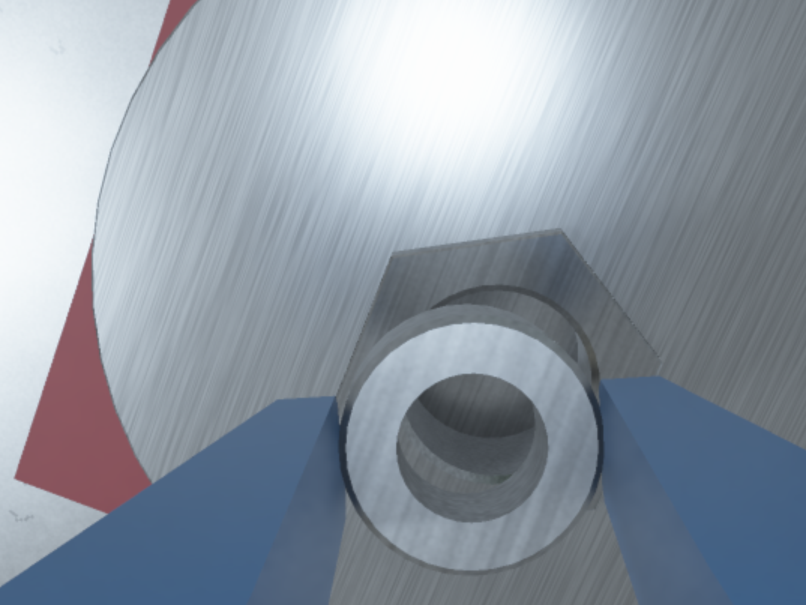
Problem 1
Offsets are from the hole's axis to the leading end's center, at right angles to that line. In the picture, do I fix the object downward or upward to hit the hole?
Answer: Fix it downward in the picture.

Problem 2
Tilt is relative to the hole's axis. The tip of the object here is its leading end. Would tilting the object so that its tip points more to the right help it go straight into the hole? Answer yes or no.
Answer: yes

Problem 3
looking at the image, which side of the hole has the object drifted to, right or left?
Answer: left

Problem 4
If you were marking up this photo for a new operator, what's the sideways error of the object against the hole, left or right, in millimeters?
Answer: Left, 6 mm

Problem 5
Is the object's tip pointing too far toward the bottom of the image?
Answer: Yes
